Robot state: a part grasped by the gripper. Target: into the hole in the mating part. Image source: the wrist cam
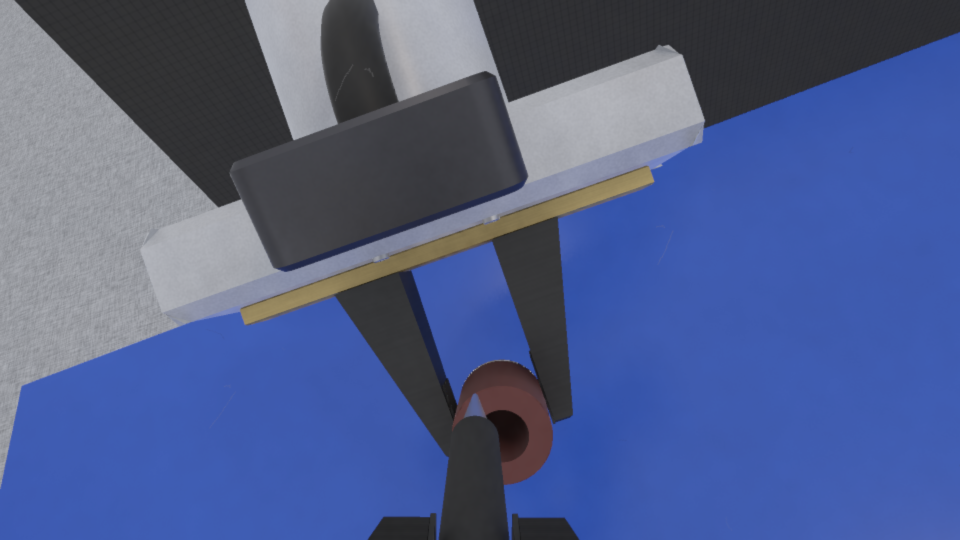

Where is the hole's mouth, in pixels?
x=502, y=436

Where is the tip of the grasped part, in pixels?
x=475, y=396

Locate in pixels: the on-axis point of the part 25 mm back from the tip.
x=474, y=427

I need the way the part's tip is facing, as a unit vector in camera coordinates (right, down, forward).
[-0.01, -0.06, 1.00]

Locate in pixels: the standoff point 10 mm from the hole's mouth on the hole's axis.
x=502, y=449

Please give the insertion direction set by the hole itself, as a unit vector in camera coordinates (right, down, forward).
[0.03, -0.07, 1.00]

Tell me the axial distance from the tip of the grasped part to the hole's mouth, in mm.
8.7

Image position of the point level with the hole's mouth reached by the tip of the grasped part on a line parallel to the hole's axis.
x=476, y=387

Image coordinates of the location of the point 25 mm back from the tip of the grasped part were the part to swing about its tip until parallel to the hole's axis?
x=470, y=427

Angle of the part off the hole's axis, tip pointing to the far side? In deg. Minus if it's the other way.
0

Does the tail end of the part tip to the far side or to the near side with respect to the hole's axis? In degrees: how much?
0°

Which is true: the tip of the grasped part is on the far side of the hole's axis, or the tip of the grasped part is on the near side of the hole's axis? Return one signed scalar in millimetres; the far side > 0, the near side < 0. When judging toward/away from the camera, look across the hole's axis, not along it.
-13.4

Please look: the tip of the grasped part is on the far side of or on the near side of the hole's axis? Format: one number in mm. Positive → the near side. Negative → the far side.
13.4

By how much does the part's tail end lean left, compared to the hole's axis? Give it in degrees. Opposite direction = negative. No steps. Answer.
-2

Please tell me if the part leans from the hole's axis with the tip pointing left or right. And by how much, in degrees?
2° left
